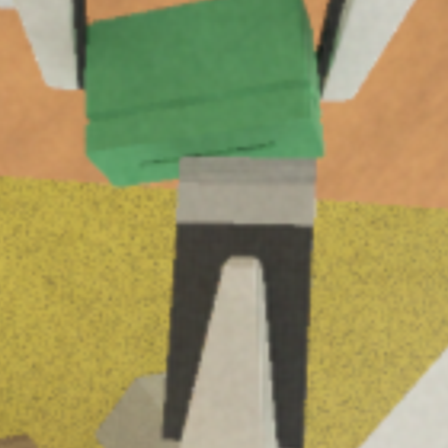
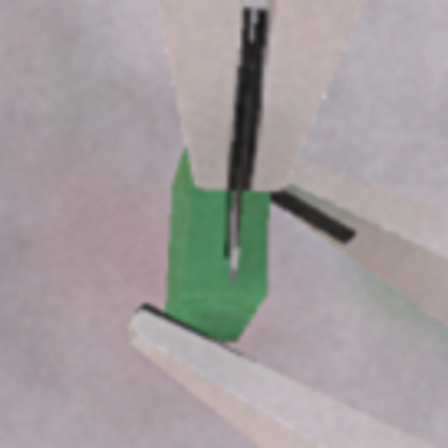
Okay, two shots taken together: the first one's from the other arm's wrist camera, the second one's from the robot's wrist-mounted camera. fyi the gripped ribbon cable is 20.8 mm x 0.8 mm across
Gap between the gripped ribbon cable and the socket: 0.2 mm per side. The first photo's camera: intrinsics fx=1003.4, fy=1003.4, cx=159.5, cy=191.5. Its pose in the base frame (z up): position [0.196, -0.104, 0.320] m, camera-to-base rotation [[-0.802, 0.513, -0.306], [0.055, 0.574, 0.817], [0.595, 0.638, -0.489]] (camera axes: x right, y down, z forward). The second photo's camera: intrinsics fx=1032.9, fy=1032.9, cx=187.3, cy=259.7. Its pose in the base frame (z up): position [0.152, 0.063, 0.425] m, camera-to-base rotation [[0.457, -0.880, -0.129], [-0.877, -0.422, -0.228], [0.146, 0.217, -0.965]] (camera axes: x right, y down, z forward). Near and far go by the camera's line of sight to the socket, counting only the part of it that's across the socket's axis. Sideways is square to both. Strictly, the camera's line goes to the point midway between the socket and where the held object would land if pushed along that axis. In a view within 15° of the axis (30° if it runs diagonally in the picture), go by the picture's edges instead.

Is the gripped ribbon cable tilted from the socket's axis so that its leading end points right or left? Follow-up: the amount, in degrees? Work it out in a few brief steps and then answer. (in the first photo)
Leading end at (247, 158)
10 mm back along its center line: (243, 223)
If it were straight, that would be at (251, 220)
The difference has a component of 7.6 px left
At about 6.81 px/mm, that's 7.6 / 6.81 = 1.1 mm
Its back end leans asin(1.1 / 10) = 6° that way, so its leading end points right
=> 6° right
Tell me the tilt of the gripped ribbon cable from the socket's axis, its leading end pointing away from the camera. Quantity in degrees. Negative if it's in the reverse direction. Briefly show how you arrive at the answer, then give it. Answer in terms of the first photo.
If it were straight, the gripped ribbon cable would be seen about 66° from end-on
It's seen about 77° from end-on
Its back end leans 77 - 66 = 11° away from the camera, so its leading end points towards the camera
=> -11
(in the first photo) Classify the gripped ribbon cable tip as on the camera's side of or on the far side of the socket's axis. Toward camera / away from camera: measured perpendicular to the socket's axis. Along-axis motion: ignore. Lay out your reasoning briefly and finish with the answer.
The first photo: leading end at (247, 158), socket at (206, 155)
The second photo: leading end at (234, 232), socket at (229, 205)
Let g be the gap along the axis, d the offset away from the first photo's camera, and s the offset to the right in the first photo
s ≈ 6.2 mm
In the first photo it looks 0.7 mm out along the axis: 0.91 g + 0.42 d - 0.01 s = 0.7
In the second photo it looks 2.8 mm across the axis (right is positive): -0.99 d + 0.14 s = 2.8
Solving: g = 1.7 mm, d = -2.0 mm
=> Camera's side
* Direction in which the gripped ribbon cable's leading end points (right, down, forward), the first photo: [0.07, -0.98, 0.18]
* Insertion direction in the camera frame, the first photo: [-0.03, -0.92, 0.38]
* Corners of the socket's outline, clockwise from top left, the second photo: (227, 153), (234, 154), (231, 258), (224, 257)
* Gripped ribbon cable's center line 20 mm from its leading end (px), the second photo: (240, 158)
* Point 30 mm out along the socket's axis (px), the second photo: (273, 113)
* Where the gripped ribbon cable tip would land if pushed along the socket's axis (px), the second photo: (231, 237)
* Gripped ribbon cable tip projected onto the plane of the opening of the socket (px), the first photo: (246, 147)
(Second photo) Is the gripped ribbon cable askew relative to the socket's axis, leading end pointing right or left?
Right
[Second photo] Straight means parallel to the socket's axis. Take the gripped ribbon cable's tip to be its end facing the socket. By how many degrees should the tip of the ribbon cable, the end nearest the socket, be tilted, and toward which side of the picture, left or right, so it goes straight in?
13° to the left
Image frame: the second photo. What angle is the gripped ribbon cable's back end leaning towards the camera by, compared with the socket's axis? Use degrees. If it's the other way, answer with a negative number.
-5
